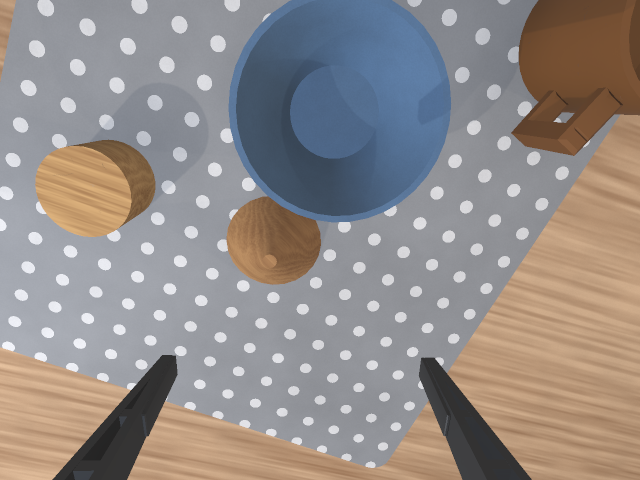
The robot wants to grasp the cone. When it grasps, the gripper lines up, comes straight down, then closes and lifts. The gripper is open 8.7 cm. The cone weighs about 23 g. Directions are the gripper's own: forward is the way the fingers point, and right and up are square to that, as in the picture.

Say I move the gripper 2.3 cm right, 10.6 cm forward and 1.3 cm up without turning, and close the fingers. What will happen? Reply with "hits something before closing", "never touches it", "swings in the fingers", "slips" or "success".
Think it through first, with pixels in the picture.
Open fingertips: [268, 235] and [411, 238]
Their height above the table: 1.8 cm
Way in: a finger hits the cone at [266, 248].
Answer: hits something before closing

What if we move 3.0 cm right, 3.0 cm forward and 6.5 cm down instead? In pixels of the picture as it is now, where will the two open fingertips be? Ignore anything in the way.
[270, 438] and [447, 438]

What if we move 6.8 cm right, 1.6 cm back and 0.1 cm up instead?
[375, 394] and [635, 395]

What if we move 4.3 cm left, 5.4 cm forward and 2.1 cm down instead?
[126, 330] and [301, 332]

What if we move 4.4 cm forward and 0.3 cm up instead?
[206, 298] and [394, 301]
